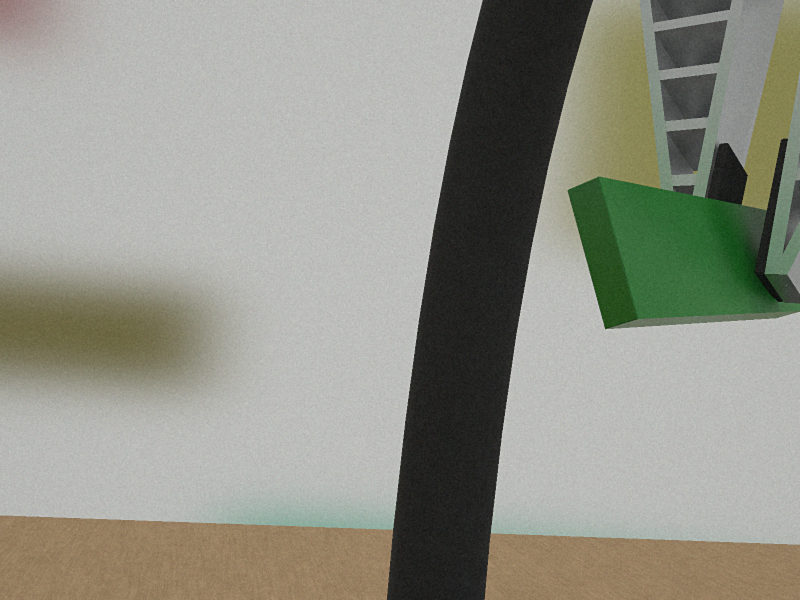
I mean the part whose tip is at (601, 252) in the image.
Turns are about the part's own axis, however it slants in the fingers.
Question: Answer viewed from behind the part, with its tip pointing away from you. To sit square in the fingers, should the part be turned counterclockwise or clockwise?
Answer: Counterclockwise
